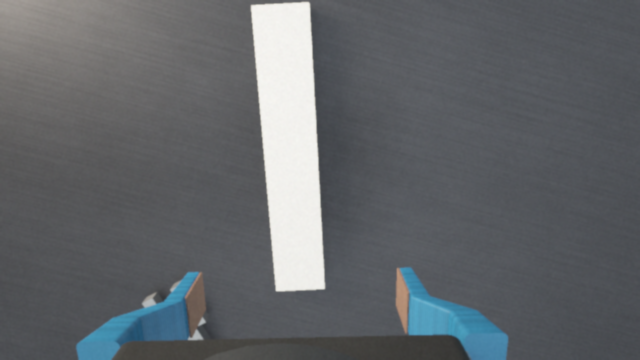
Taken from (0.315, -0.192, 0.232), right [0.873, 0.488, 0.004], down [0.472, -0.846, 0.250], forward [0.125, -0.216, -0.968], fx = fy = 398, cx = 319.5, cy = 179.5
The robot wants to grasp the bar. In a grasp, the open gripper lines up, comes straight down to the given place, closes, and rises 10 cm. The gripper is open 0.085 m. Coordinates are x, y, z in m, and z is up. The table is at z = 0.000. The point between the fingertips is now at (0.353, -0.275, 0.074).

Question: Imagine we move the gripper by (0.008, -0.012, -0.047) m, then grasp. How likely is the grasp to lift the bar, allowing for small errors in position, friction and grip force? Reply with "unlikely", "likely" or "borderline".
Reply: unlikely

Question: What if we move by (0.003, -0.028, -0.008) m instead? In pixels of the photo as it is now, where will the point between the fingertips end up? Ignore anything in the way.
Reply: (279, 329)

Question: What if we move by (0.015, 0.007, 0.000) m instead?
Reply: (337, 291)
